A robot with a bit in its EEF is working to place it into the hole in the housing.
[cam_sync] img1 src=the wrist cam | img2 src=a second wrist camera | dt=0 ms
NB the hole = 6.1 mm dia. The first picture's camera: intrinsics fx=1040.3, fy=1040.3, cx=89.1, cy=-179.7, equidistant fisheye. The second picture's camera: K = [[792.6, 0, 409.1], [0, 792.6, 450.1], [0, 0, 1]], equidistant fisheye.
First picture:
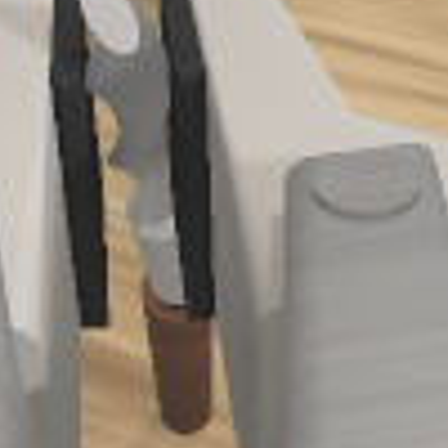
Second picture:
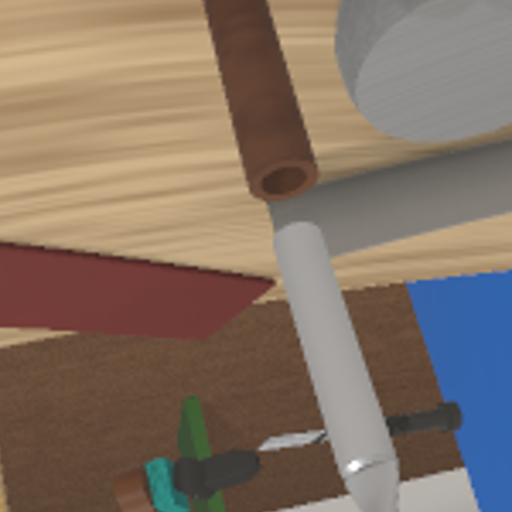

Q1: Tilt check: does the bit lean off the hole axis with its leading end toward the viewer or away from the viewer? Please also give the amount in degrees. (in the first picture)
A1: away, 10 degrees
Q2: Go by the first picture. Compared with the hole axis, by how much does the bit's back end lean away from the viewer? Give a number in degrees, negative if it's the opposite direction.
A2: -10
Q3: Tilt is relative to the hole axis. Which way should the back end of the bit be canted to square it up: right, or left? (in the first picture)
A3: It should be canted right.
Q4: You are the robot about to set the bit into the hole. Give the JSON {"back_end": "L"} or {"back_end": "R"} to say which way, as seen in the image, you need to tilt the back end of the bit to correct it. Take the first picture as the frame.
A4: {"back_end": "R"}
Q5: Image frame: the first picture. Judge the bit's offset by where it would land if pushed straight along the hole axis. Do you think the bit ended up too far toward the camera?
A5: Yes
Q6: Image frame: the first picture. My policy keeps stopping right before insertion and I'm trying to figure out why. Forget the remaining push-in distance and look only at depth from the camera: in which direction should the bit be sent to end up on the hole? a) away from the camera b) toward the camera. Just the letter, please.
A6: a
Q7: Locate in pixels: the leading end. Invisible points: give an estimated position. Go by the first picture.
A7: (177, 282)
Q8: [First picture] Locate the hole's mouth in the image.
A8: (177, 288)
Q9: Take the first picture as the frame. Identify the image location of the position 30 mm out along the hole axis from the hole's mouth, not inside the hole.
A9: (168, 177)
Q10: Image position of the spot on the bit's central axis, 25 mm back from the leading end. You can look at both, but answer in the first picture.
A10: (162, 225)
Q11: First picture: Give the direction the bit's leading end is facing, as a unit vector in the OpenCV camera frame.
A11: [0.13, 0.61, 0.78]
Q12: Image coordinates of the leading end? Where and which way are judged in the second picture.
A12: (295, 235)
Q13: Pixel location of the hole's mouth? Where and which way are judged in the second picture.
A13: (284, 181)
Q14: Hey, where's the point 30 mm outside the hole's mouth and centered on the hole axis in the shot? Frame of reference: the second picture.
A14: (346, 399)
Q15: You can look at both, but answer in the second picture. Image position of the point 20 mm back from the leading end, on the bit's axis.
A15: (340, 378)
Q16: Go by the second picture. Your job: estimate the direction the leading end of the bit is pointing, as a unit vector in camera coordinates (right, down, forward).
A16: [-0.30, -0.88, 0.36]
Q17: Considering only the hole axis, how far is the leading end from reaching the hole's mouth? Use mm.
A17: 9.8 mm
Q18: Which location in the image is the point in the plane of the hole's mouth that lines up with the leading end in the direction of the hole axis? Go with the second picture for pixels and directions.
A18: (277, 168)
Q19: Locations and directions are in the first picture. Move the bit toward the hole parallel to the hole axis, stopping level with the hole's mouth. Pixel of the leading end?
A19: (179, 311)
